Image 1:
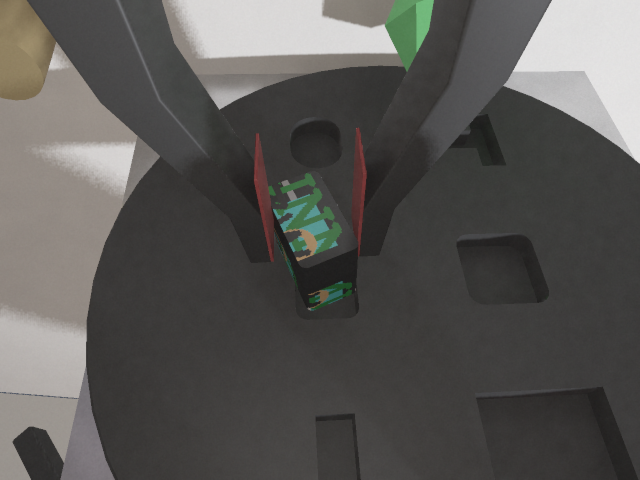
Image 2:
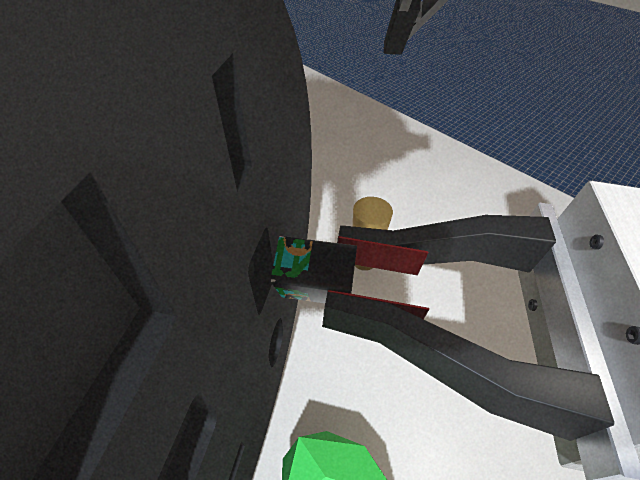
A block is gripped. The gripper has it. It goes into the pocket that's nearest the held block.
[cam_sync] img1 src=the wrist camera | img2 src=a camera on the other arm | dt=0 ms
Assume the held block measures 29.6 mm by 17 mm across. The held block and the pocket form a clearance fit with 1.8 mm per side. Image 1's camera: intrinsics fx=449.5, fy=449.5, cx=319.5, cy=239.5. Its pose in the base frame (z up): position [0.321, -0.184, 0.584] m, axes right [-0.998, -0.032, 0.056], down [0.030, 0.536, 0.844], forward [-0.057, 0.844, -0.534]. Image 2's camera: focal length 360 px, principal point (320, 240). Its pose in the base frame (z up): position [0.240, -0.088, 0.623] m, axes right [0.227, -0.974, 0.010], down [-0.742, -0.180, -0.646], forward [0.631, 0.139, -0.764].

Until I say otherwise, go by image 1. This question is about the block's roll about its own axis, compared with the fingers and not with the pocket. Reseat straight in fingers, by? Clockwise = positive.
+20.4°

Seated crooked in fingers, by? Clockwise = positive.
-20.4°

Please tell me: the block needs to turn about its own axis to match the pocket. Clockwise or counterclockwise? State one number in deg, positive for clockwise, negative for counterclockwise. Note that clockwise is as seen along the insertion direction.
+20.5

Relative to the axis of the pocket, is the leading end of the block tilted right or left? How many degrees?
Right, 4.3°

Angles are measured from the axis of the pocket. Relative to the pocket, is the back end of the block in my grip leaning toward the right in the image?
No
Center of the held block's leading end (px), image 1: (314, 264)
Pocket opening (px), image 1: (325, 273)
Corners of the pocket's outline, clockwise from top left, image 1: (293, 232), (350, 231), (360, 317), (296, 320)
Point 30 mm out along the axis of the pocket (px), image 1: (329, 222)
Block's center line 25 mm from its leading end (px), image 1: (310, 220)
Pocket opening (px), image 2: (262, 273)
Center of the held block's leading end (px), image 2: (281, 268)
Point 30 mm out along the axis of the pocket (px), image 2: (341, 288)
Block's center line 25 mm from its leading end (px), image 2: (346, 277)
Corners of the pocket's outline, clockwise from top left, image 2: (267, 223), (275, 276), (259, 318), (246, 268)
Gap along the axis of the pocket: 6.0 mm
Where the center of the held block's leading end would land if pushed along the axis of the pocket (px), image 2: (266, 265)
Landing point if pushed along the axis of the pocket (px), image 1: (314, 272)
